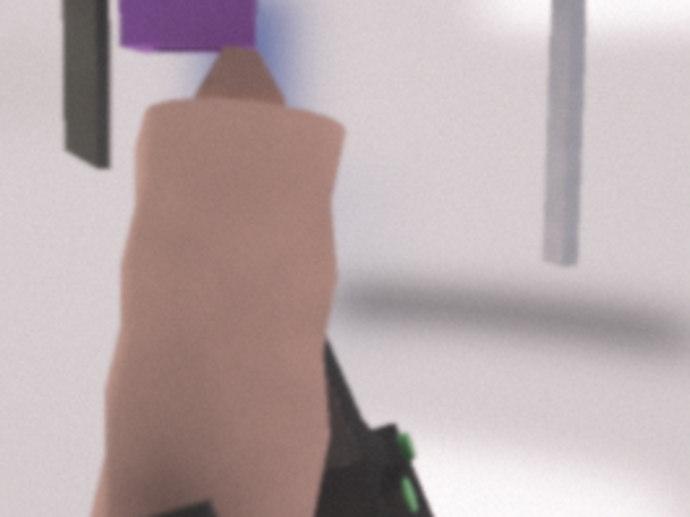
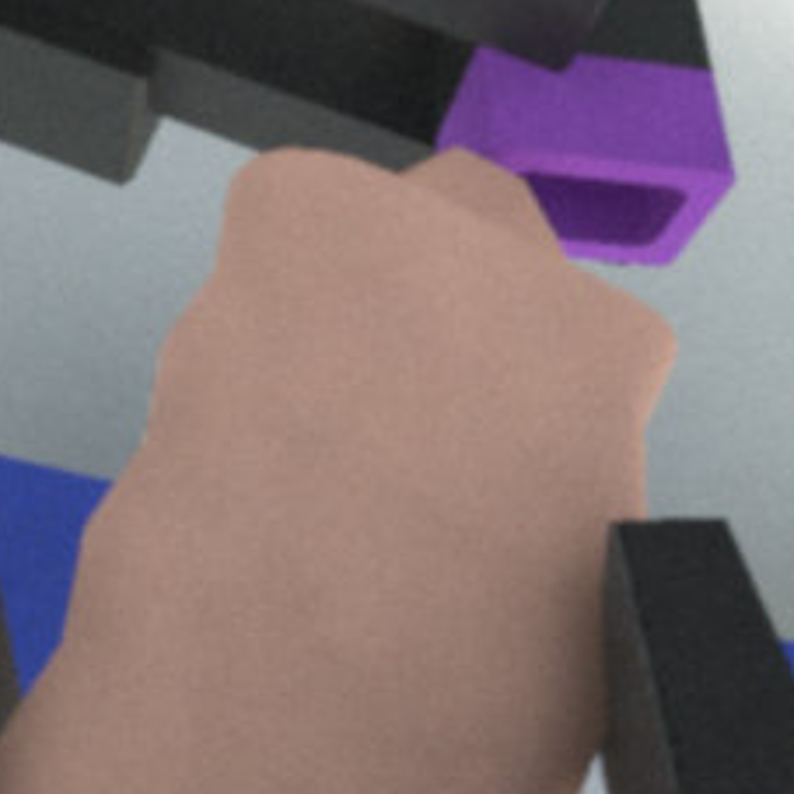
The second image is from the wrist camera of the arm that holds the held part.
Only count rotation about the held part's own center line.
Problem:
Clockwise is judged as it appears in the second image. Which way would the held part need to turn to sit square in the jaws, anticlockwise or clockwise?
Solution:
Anticlockwise
